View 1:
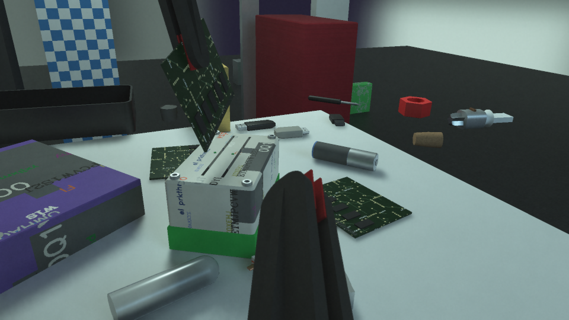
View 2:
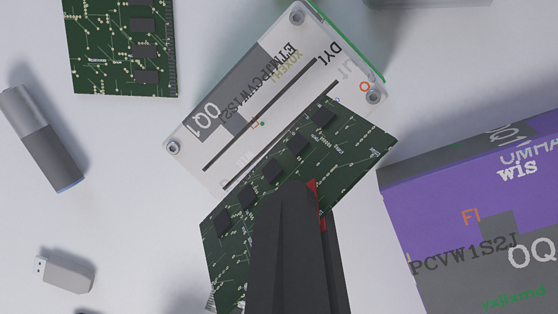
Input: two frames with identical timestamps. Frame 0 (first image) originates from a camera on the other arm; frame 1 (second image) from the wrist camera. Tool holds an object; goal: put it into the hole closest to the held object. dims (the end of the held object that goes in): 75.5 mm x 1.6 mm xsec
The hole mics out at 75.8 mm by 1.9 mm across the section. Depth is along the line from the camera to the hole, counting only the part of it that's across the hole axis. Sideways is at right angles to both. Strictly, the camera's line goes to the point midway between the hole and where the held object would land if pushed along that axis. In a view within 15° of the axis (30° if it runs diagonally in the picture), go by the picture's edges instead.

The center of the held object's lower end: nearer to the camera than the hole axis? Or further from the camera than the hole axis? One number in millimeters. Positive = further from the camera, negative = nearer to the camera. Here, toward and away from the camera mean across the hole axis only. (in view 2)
4.0
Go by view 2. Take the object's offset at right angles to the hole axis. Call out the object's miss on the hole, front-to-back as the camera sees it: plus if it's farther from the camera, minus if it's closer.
+4.0 mm
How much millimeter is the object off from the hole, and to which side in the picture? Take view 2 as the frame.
2.1 mm to the left
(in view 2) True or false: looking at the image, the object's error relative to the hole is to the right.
False
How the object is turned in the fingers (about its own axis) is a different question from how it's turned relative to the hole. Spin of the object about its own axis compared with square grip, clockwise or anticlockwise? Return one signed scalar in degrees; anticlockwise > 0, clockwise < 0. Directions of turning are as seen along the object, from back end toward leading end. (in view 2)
0
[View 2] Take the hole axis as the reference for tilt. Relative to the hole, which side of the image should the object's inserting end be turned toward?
Right
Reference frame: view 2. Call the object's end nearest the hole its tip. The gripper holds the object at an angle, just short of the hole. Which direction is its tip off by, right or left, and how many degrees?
Left, 20 degrees
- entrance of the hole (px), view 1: (220, 153)
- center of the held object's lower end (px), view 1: (221, 120)
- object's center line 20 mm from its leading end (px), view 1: (210, 96)
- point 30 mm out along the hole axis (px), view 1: (218, 113)
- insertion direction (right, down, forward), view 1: [-0.02, 0.92, 0.39]
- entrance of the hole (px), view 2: (277, 138)
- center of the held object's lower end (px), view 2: (261, 161)
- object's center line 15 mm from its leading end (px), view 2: (270, 174)
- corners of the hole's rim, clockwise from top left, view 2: (223, 186), (333, 81), (336, 84), (226, 189)
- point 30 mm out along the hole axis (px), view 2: (267, 160)
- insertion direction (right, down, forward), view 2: [0.12, -0.34, 0.93]
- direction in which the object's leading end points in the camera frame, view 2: [-0.25, -0.33, 0.91]
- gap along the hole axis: 23.5 mm
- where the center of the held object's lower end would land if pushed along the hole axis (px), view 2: (269, 143)
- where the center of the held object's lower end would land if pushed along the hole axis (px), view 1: (222, 151)
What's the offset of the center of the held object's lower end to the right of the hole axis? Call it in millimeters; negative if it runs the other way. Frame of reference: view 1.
1.9
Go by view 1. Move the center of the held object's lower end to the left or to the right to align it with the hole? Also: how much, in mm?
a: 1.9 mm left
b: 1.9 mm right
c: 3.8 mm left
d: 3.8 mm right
a
